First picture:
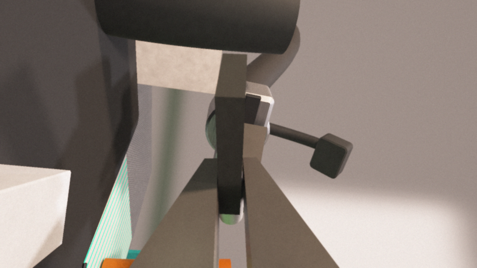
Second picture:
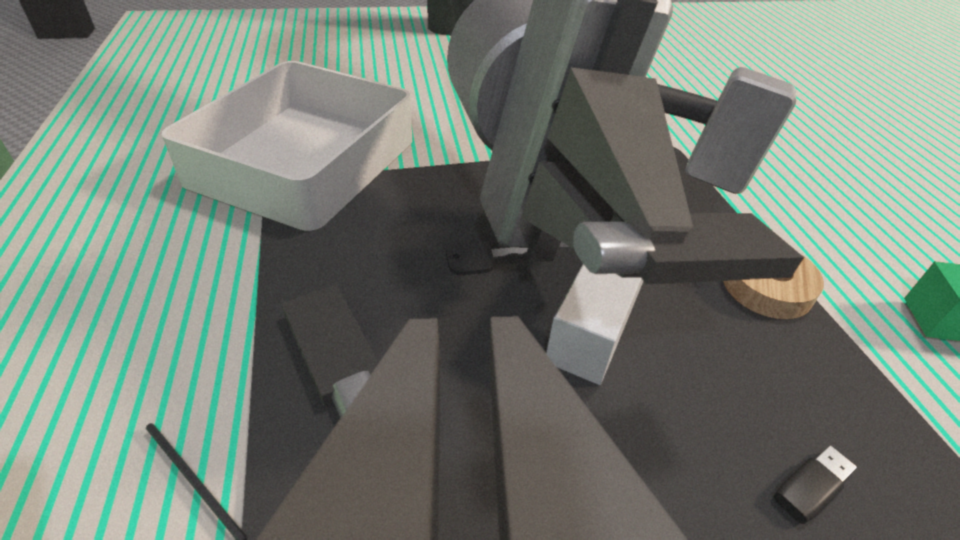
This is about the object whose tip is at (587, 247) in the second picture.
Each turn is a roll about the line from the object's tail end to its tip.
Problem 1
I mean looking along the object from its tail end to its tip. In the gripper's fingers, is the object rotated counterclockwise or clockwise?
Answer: clockwise

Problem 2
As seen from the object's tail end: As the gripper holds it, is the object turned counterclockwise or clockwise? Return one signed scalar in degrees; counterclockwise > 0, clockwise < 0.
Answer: -5

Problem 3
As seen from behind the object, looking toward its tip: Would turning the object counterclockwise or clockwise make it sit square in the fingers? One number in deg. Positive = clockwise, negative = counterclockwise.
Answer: -5
